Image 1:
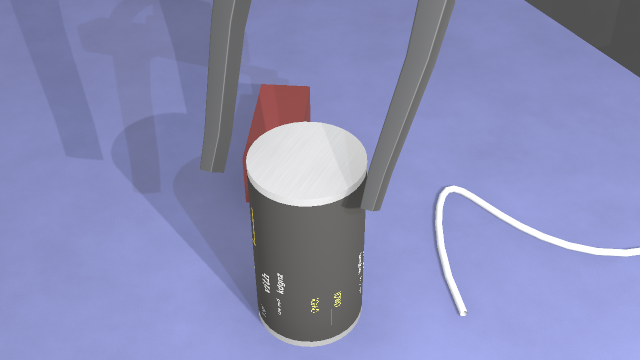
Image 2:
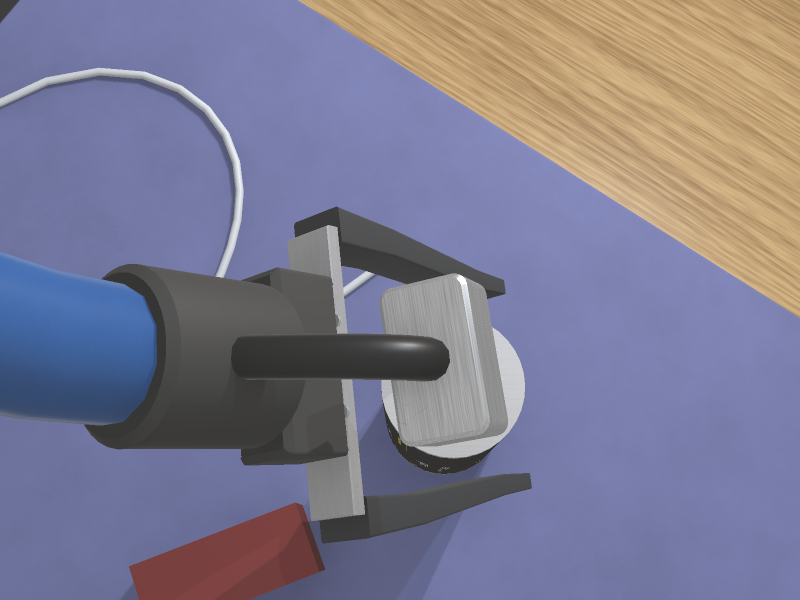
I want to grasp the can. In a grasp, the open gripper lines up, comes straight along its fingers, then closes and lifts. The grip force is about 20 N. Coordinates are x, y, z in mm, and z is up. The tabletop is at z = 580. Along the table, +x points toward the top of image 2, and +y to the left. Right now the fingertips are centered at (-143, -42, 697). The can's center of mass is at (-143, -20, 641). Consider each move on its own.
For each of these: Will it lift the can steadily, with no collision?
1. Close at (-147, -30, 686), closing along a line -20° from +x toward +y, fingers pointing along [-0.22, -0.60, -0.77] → Yes
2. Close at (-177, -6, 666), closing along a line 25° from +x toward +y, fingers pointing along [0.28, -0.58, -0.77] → No
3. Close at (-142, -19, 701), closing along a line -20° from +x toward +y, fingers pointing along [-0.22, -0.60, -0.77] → Yes
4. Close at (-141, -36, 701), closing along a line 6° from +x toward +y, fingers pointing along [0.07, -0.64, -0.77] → Yes
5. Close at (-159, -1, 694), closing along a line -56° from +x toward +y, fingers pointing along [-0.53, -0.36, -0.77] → No
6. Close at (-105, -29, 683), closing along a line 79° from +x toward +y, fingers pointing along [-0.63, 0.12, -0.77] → No
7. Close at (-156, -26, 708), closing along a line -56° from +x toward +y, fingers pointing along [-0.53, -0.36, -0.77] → No
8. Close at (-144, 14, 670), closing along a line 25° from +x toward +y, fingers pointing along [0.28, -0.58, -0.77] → No
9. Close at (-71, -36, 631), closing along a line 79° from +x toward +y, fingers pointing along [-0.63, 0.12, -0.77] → No
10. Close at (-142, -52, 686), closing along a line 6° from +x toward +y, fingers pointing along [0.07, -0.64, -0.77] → Yes
